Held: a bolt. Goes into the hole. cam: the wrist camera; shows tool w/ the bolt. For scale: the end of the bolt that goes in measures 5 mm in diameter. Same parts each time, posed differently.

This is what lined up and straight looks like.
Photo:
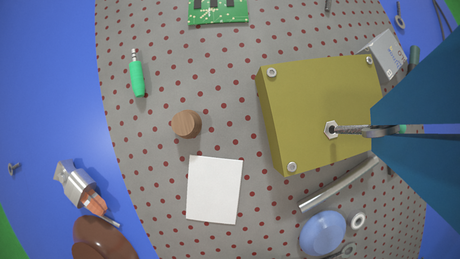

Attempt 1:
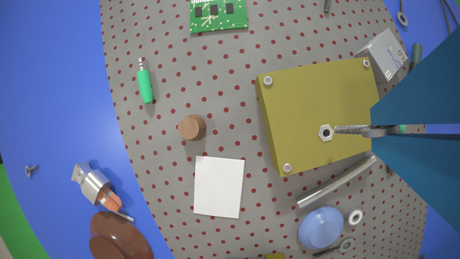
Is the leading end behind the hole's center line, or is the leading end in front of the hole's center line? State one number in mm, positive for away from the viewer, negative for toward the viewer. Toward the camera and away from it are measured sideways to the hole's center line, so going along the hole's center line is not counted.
1
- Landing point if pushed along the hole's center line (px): (327, 128)
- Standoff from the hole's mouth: 14 mm

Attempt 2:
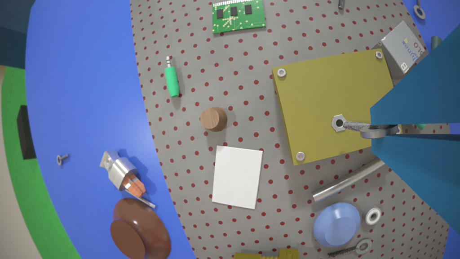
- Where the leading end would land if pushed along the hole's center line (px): (339, 125)
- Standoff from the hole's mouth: 12 mm
